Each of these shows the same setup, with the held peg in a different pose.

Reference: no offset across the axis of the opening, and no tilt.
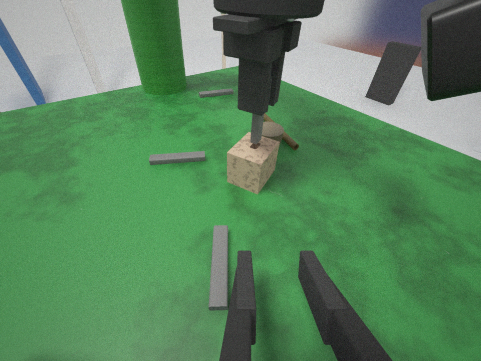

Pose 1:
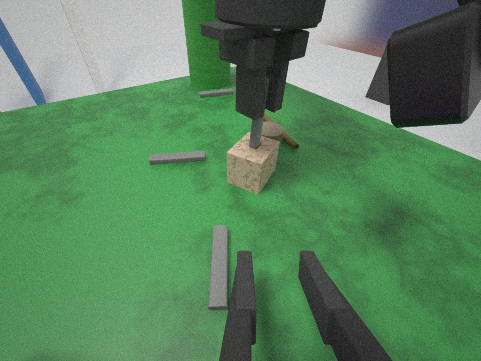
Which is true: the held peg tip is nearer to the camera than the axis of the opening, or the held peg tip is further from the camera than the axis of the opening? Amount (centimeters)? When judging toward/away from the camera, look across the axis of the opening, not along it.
Nearer, 0.22 cm
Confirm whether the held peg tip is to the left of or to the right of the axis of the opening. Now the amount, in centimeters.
Left, 0.12 cm
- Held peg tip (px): [254, 145]
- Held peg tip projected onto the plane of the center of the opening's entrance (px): [254, 146]
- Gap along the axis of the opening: 0.13 cm

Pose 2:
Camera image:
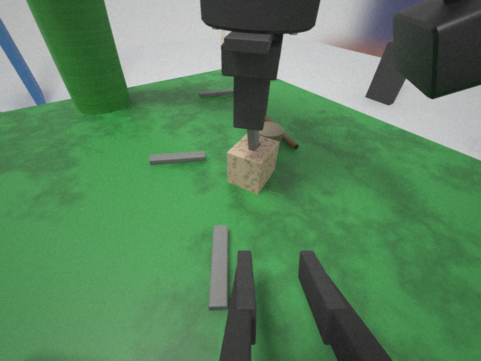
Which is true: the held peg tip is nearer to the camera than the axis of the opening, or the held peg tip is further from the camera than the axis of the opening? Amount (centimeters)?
Nearer, 0.39 cm
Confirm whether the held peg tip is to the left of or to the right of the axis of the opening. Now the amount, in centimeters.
Left, 0.14 cm
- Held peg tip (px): [253, 146]
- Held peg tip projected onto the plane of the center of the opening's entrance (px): [253, 147]
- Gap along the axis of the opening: 0.15 cm

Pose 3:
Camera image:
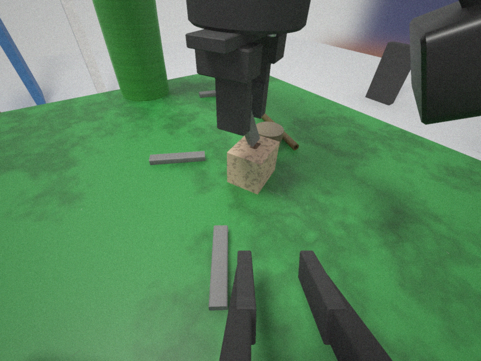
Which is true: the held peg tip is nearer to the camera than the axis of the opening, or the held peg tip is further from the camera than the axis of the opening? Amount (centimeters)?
Nearer, 0.08 cm
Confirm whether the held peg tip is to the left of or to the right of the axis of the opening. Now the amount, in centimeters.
Left, 0.18 cm
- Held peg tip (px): [253, 140]
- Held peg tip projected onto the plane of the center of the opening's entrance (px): [253, 145]
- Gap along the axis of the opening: 0.54 cm

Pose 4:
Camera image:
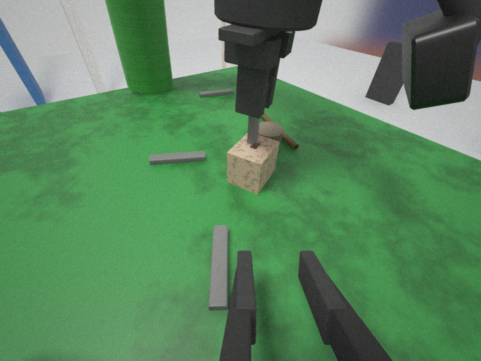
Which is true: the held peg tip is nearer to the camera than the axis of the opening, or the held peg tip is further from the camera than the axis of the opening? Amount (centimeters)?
Further, 0.69 cm
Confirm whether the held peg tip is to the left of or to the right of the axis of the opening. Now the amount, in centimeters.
Left, 0.32 cm
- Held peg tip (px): [252, 141]
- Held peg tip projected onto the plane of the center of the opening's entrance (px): [252, 141]
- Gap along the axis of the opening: 0.02 cm

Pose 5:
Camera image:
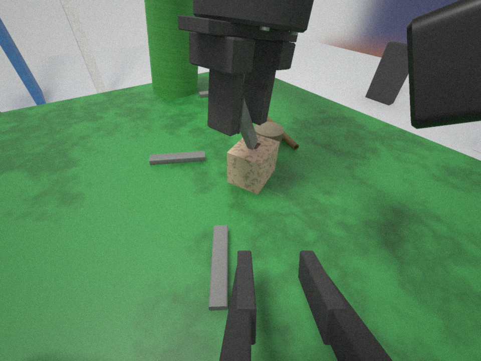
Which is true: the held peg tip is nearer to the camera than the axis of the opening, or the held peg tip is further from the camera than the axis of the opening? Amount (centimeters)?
Nearer, 0.42 cm
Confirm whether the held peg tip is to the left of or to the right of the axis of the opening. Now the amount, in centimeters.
Left, 0.28 cm
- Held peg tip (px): [252, 143]
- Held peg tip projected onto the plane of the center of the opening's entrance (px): [252, 147]
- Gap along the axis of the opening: 0.44 cm

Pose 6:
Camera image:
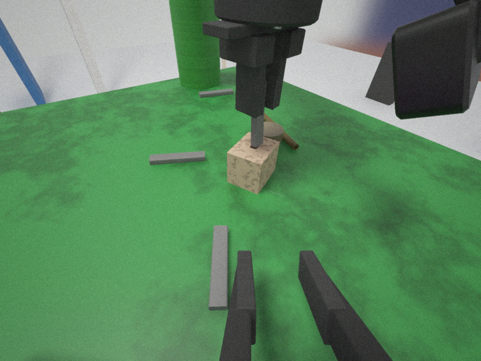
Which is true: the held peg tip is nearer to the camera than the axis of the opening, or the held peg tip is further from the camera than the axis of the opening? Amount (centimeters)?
Nearer, 0.04 cm
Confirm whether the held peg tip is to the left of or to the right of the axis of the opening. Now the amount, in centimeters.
Right, 0.14 cm
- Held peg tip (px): [257, 144]
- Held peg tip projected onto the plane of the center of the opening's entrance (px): [256, 145]
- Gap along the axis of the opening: 0.19 cm

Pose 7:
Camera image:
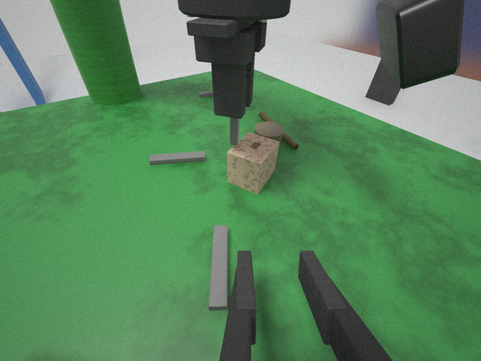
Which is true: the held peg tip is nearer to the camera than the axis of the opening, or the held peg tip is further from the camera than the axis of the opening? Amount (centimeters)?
Nearer, 0.23 cm
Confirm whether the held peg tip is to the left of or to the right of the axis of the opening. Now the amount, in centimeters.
Left, 2.01 cm
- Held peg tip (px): [234, 141]
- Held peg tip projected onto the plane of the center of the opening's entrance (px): [234, 145]
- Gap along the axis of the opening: 0.46 cm
